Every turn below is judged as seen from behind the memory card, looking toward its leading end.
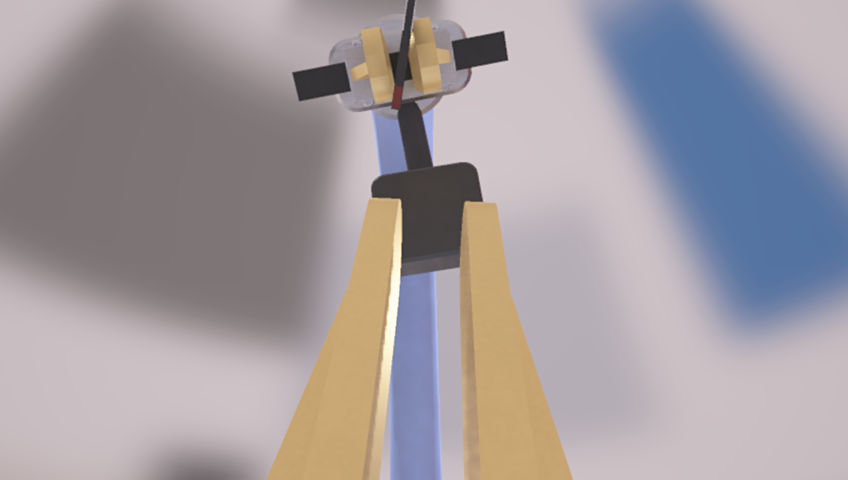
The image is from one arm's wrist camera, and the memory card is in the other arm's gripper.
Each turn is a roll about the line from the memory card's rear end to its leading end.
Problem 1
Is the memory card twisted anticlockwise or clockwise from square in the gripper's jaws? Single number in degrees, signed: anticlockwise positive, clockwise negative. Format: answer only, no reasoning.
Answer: +20
